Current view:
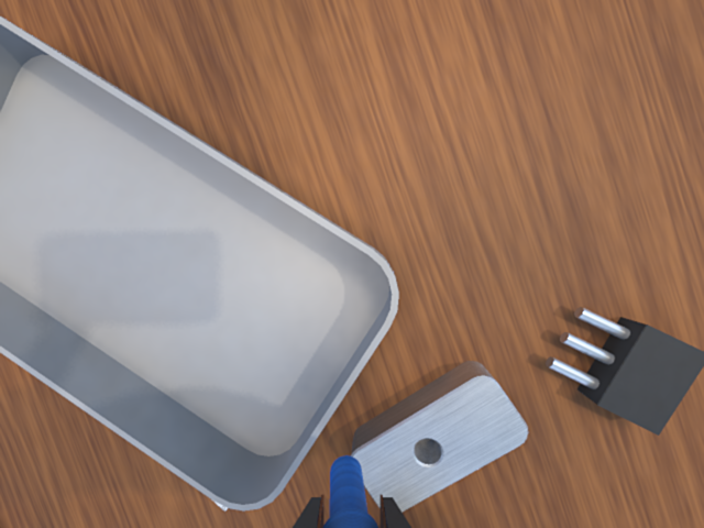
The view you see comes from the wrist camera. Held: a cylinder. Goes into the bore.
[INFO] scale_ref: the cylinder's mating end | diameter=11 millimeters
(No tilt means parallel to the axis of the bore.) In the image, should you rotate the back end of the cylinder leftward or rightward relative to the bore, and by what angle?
Leftward, 9°
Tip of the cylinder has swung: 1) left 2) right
1
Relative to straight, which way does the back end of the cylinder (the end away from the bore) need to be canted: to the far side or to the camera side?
Far side
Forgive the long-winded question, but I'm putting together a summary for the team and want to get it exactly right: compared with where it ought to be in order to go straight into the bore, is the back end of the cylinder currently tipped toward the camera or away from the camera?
Toward
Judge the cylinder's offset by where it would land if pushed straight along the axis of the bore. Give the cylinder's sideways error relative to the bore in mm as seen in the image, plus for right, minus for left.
-31 mm
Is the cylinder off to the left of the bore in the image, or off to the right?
It's off to the left.
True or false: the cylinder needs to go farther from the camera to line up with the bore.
True
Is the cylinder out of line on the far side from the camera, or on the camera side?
On the camera side, 9 mm.
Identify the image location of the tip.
[346, 471]
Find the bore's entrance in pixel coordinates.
[428, 452]
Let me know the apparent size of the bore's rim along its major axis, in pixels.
28
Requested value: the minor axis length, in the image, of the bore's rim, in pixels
26
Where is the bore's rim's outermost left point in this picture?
[414, 452]
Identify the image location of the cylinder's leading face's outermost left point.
[330, 473]
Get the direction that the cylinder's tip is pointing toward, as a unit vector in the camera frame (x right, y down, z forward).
[-0.06, 0.03, 1.00]
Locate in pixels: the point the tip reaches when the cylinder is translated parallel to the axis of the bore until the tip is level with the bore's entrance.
[352, 430]
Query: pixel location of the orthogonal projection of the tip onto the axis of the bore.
[438, 500]
